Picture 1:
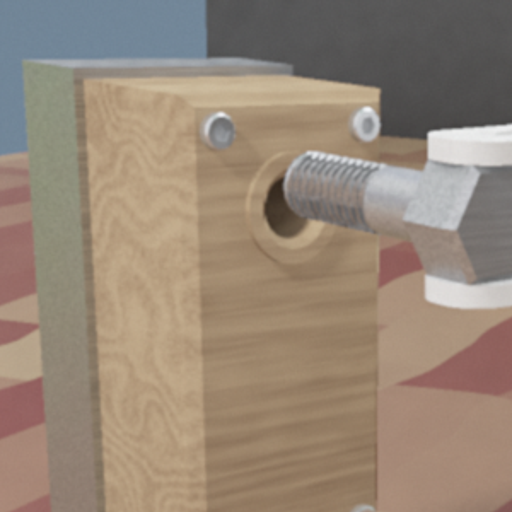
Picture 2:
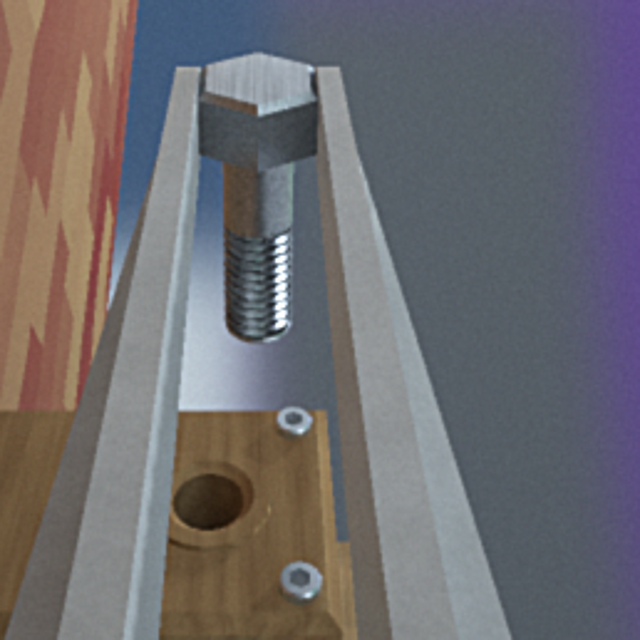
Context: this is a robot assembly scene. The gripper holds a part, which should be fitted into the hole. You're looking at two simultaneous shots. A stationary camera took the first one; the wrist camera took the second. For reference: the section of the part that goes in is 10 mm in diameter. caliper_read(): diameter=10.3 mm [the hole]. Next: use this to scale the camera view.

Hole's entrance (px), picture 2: [208, 494]
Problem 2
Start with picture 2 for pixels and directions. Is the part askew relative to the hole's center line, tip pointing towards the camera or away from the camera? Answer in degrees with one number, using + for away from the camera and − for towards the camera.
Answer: 0
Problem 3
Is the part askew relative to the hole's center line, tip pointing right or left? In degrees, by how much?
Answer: 0°
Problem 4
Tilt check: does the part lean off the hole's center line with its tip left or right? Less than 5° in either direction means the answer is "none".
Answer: none
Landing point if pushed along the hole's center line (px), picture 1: [228, 168]
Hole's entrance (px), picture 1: [295, 208]
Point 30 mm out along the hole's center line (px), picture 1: [418, 235]
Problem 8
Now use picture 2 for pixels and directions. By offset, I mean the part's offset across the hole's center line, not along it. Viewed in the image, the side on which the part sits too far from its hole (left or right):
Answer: Right
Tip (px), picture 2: [257, 323]
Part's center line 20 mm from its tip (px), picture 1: [399, 203]
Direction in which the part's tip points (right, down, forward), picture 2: [0.00, 0.91, 0.41]
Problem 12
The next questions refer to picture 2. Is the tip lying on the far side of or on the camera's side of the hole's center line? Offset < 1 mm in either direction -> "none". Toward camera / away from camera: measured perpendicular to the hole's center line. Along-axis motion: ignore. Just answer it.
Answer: Far side
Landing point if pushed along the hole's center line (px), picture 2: [257, 429]
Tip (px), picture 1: [309, 184]
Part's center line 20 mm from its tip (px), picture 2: [257, 207]
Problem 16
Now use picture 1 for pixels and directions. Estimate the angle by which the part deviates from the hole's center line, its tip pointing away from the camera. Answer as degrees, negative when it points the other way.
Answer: 0
